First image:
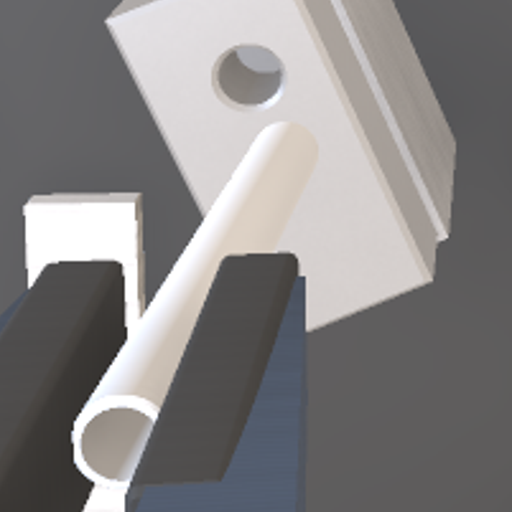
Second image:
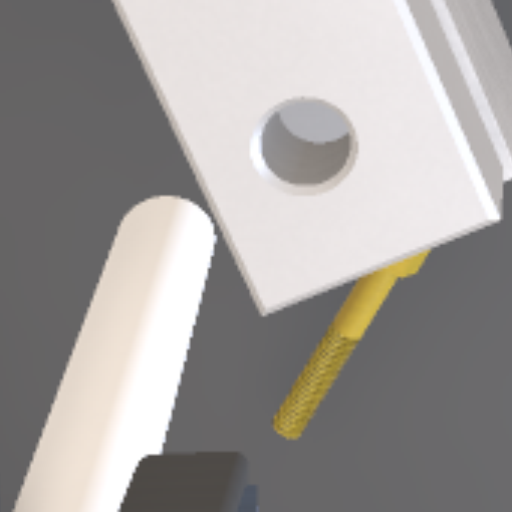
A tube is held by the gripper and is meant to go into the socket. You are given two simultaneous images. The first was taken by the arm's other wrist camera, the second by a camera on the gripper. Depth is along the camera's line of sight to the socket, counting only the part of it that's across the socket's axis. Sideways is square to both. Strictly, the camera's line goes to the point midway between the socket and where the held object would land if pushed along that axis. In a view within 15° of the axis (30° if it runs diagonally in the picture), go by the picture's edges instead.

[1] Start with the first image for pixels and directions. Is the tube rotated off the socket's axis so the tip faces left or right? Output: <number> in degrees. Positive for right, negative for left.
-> 4

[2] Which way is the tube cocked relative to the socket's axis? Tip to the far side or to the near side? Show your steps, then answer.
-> If it were straight, the tube would be seen about 27° from end-on
It's seen about 26° from end-on
Its rear end leans 27 - 26 = 1° to the near side, so its tip points to the far side
Answer: far side
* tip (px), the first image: (286, 152)
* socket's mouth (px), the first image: (249, 78)
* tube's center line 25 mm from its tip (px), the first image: (226, 257)
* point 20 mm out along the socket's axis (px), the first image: (214, 147)
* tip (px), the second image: (166, 239)
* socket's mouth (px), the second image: (304, 146)
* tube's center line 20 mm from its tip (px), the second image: (123, 375)
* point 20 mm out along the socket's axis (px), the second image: (272, 237)
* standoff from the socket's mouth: 20.9 mm
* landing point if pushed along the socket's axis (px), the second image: (213, 143)
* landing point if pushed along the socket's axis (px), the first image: (312, 80)
